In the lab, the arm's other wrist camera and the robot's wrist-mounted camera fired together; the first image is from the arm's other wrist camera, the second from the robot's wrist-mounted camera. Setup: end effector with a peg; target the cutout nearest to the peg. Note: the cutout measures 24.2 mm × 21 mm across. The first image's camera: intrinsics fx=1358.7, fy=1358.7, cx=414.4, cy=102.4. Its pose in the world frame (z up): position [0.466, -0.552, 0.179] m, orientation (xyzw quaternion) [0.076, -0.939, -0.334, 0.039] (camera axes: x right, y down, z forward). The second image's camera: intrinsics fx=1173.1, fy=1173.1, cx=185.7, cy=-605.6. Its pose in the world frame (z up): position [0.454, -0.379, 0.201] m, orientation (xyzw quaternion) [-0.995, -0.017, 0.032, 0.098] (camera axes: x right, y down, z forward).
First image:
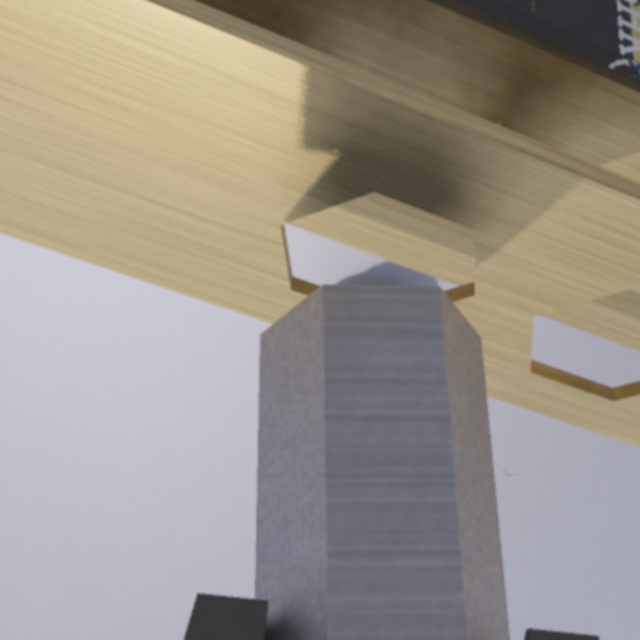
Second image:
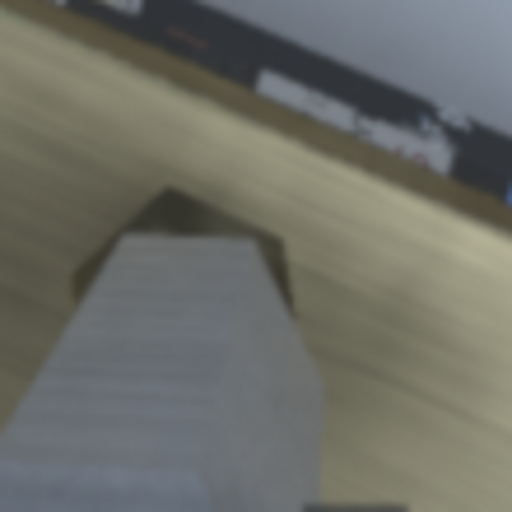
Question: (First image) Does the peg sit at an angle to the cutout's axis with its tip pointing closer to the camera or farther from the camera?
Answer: closer
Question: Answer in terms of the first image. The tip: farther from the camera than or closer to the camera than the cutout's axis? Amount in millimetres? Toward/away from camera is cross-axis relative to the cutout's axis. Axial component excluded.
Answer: 0.1 mm farther
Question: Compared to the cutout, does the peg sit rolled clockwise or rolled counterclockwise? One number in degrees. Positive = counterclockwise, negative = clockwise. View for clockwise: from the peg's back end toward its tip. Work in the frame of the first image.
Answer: 21
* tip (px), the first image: [371, 335]
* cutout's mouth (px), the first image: [380, 261]
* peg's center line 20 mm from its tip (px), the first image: [378, 519]
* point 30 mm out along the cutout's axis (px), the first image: [357, 517]
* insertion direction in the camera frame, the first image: [0.05, -0.74, 0.68]
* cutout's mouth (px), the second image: [186, 332]
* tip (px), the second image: [187, 377]
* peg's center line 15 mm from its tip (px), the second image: [164, 454]
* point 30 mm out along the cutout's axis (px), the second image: [184, 507]
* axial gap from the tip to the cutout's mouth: 9.6 mm
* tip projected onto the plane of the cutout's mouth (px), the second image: [187, 331]
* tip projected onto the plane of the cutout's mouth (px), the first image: [378, 261]
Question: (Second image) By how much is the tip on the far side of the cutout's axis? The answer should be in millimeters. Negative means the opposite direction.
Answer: -0.1
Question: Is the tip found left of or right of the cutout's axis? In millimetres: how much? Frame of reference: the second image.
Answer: 0.2 mm right
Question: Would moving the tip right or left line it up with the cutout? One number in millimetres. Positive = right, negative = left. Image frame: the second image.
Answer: -0.2
